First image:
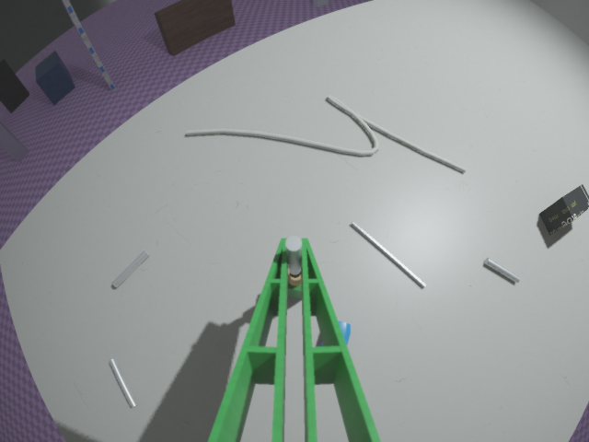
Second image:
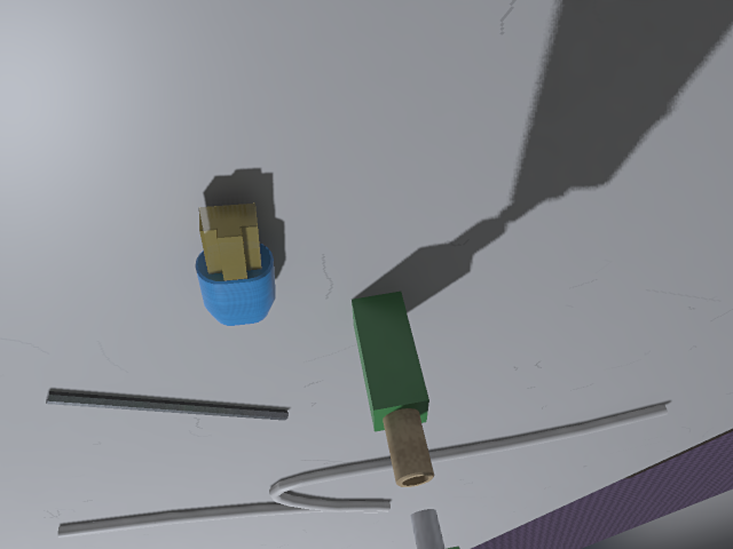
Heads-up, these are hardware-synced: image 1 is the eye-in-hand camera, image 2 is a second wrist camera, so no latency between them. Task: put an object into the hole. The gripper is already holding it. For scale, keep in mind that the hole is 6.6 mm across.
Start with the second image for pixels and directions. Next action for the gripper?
It's lined up and straight, so slide it straight in.
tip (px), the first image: (294, 269)
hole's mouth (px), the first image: (295, 272)
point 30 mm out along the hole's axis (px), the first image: (294, 257)
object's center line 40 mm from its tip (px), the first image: (293, 244)
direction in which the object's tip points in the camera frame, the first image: [0.01, 0.40, 0.91]
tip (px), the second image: (423, 513)
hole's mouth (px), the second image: (415, 480)
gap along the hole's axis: 7.7 mm
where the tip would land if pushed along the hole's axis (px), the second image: (415, 480)
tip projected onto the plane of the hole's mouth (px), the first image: (295, 272)
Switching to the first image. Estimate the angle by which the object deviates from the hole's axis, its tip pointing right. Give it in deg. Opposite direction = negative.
0
